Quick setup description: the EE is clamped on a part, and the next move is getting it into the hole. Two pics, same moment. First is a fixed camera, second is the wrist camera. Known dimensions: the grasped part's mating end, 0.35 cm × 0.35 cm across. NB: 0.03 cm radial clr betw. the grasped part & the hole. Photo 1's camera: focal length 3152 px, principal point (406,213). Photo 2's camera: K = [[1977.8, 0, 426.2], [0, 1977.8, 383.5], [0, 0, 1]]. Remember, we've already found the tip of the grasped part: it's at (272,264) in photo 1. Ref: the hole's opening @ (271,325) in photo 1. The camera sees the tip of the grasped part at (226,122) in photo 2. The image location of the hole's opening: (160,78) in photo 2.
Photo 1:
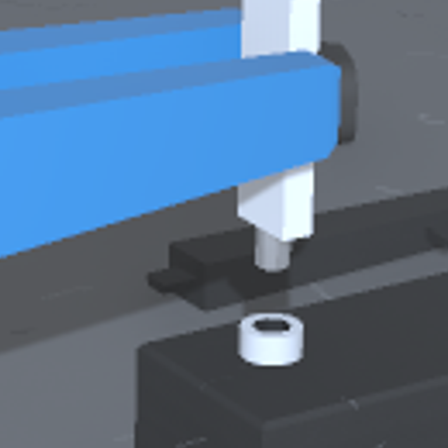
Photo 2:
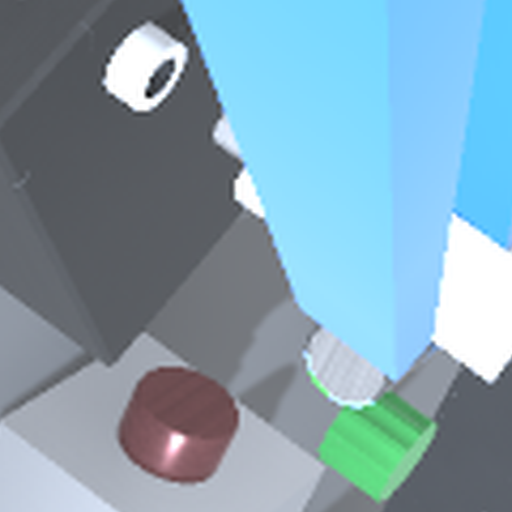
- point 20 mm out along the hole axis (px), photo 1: (277,151)
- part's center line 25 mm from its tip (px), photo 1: (279,42)
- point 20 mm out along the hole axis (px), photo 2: (346,210)
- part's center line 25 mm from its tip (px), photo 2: (463,291)
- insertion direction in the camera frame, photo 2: [-0.80, -0.58, 0.17]
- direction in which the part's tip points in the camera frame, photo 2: [-0.80, -0.58, 0.17]
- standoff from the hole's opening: 7 mm
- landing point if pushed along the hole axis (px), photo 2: (162,76)
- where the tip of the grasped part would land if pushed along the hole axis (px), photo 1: (270,324)
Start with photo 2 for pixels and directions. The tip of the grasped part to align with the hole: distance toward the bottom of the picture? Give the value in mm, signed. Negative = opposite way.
0
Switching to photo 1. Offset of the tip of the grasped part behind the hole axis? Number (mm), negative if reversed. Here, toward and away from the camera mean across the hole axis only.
0
